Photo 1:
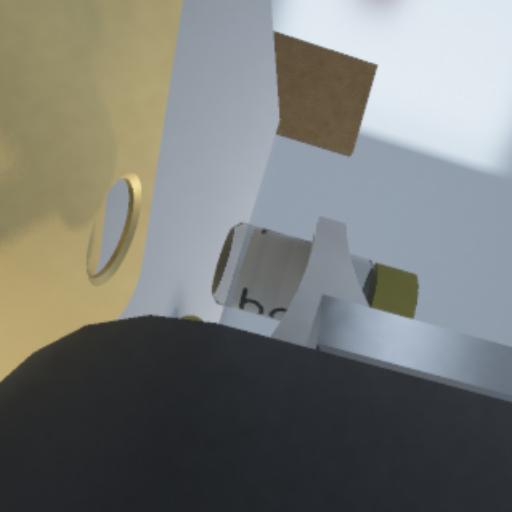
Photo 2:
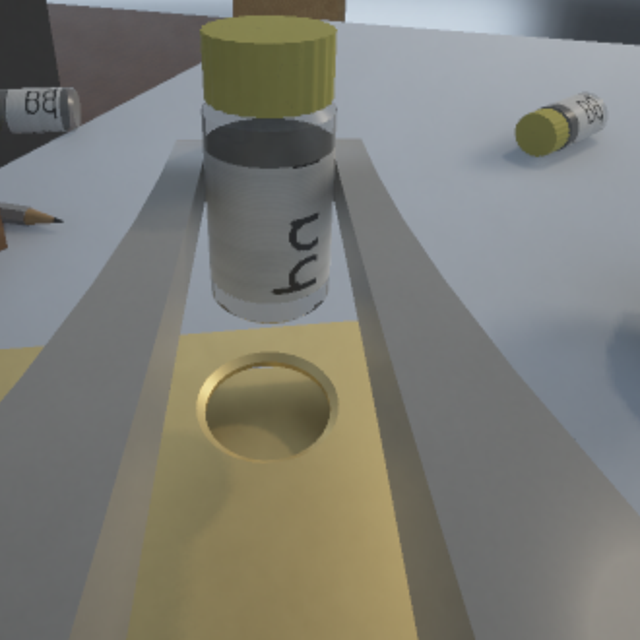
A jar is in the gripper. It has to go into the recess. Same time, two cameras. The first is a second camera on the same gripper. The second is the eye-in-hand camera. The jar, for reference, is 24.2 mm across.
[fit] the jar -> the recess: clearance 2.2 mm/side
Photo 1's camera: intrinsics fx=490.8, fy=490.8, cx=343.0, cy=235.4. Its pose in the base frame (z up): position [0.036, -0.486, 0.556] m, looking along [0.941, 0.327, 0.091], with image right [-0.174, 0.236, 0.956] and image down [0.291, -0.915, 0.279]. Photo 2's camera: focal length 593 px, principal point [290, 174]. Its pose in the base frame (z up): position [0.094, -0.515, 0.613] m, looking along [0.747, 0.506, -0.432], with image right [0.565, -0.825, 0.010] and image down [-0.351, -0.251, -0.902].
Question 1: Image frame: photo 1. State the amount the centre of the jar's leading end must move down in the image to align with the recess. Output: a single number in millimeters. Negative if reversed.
0
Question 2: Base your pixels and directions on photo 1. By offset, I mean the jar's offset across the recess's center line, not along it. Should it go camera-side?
Yes.
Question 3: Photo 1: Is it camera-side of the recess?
No.
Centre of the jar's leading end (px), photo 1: [223, 260]
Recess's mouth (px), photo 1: [116, 229]
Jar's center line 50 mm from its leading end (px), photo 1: [390, 307]
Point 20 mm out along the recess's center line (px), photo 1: [187, 249]
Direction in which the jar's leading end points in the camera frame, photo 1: [-0.96, -0.28, -0.09]
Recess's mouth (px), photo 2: [267, 401]
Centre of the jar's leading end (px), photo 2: [270, 292]
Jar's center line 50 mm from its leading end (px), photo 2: [268, 54]
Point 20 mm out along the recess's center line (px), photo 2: [267, 332]
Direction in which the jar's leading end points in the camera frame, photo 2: [-0.01, 0.90, 0.43]
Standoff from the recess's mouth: 30 mm
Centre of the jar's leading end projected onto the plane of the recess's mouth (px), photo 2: [271, 398]
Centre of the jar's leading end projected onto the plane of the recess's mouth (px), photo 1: [117, 231]
